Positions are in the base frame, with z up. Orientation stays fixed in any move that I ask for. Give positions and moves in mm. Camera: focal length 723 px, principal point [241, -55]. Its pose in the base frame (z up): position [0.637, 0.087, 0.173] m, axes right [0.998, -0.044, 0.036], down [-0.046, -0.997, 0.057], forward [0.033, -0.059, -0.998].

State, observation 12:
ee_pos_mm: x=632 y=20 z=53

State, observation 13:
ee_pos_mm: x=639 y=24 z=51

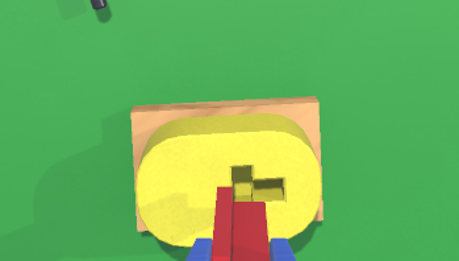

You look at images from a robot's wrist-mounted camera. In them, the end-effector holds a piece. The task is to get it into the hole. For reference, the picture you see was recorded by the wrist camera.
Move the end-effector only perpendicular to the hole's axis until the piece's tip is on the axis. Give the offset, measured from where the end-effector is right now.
x=4 y=1 z=0
